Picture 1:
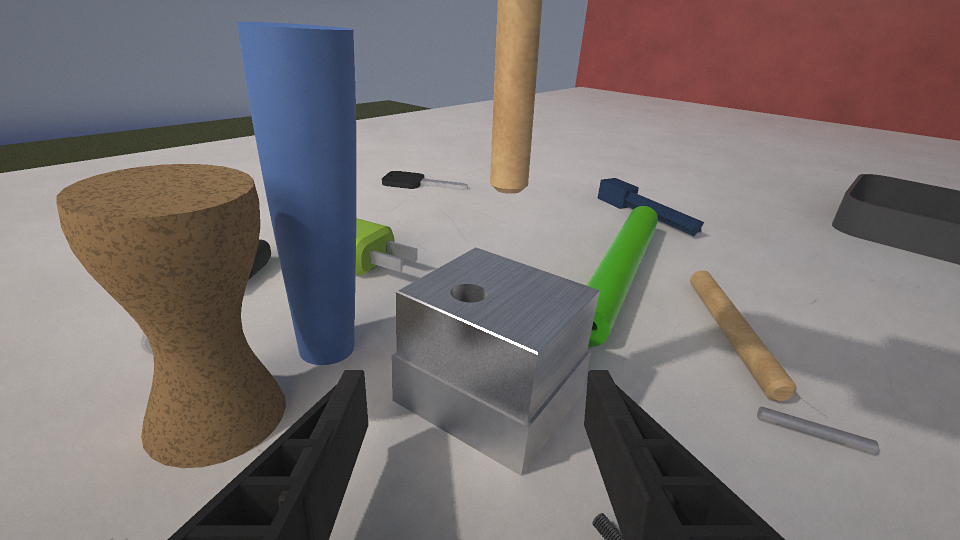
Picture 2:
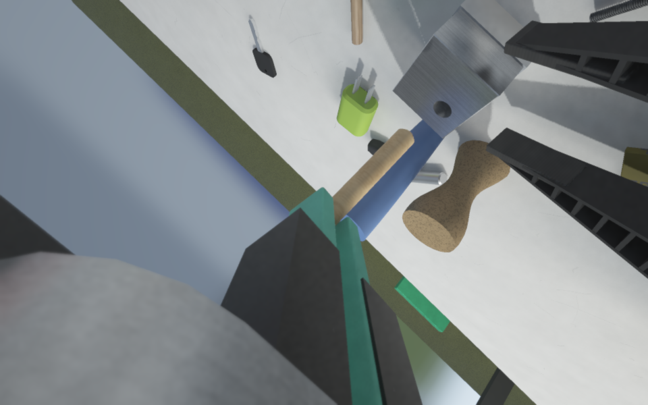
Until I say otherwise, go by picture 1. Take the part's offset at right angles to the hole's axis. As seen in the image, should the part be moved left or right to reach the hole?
Left
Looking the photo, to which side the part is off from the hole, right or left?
Right
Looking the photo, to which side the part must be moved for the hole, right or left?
Left
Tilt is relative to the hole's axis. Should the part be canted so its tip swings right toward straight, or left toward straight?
Left
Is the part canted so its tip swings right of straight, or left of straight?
Right
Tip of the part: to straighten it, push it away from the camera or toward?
Away
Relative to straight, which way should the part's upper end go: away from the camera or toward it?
Its upper end should go toward the camera.
